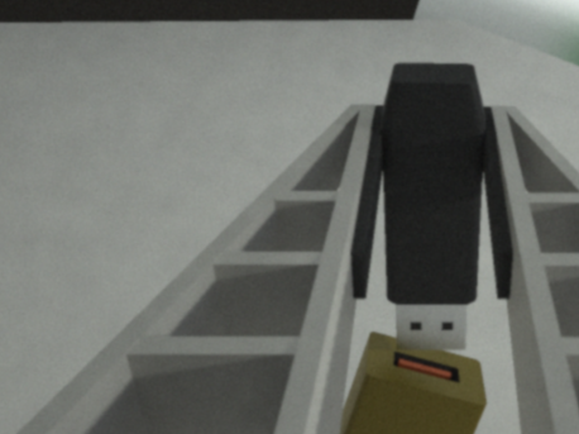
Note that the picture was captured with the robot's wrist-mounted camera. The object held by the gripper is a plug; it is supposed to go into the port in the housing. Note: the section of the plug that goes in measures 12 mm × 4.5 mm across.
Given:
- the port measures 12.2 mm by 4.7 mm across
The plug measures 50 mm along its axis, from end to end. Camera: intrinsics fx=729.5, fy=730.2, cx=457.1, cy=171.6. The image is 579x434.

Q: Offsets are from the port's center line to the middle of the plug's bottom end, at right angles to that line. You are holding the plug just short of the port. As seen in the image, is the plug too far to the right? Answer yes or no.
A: No
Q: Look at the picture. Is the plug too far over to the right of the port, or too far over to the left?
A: left
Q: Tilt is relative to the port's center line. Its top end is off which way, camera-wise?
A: Toward the camera.
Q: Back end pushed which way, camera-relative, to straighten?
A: Away from the camera.
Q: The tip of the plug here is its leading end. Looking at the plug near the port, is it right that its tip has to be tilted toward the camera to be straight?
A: Yes
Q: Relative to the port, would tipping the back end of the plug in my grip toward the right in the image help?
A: Yes
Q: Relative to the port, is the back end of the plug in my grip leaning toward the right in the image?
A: No
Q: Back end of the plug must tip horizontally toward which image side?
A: Right
